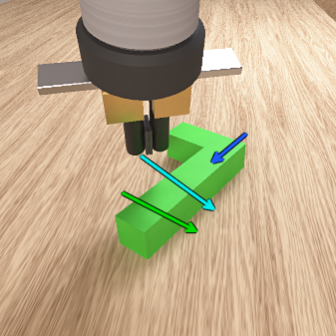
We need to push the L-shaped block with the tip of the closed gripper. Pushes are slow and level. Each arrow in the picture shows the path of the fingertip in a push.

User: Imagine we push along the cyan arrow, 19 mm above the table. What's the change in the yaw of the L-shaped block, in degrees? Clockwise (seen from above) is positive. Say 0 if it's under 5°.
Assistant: -37
